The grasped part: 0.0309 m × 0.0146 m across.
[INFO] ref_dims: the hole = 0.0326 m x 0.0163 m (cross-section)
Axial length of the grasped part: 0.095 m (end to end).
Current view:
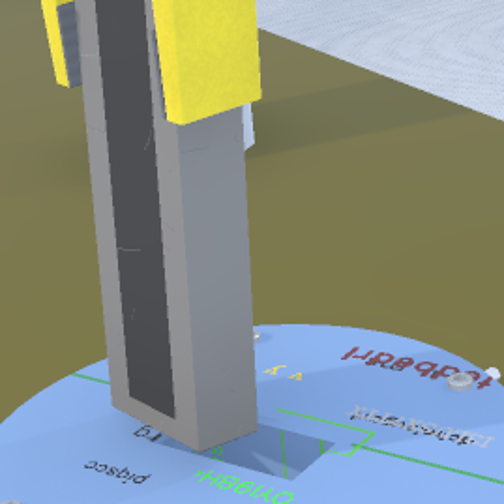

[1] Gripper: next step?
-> Swing the grasped part's top 3° left and 5° toward the camera, pivoting on its tip. Roll it 17° counterclockwise, as seen from its top. Move the grasped part 12.0 mm right and 4.9 mm toward the camera. Then guide it straight in.
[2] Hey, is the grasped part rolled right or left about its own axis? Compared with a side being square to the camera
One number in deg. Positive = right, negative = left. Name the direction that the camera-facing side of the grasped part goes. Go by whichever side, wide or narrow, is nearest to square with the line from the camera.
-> 34
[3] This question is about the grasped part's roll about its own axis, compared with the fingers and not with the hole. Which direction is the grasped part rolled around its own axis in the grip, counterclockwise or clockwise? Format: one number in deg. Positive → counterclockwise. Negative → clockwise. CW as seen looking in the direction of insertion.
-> 2
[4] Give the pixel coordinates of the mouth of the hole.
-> (245, 438)
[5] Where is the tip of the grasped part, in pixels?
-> (183, 420)
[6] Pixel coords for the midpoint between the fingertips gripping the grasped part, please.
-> (154, 90)
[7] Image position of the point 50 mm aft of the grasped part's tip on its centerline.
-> (166, 181)
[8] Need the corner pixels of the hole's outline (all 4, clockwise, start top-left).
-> (157, 439), (204, 404), (335, 437), (290, 476)
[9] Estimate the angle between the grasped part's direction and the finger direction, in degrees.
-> 6°
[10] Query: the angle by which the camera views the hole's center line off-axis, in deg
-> 60°
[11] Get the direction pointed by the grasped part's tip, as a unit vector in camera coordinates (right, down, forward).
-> [0.07, 0.91, 0.40]
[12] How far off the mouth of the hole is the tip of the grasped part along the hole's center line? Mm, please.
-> 3.3 mm
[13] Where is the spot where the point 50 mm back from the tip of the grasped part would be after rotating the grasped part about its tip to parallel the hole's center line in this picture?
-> (151, 189)
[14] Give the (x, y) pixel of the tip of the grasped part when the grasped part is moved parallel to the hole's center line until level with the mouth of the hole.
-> (185, 434)
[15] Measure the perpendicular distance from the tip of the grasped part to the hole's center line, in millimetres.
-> 13.0 mm
